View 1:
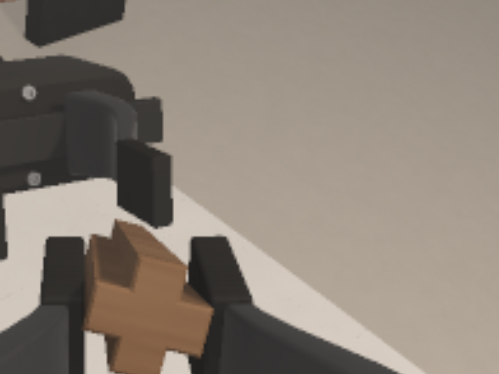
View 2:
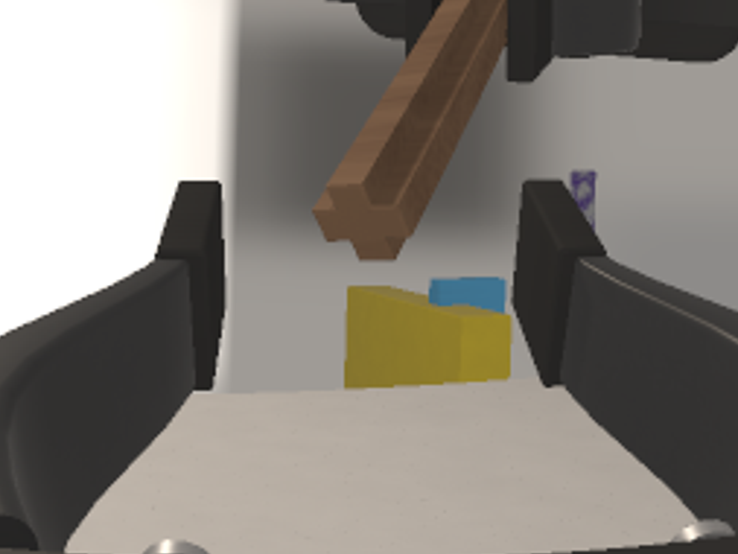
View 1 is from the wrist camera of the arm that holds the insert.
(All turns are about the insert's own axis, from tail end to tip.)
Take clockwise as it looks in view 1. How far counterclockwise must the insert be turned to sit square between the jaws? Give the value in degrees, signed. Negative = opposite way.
14
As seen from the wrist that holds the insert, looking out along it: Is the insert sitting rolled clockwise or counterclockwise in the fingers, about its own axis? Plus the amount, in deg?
clockwise, 14 deg
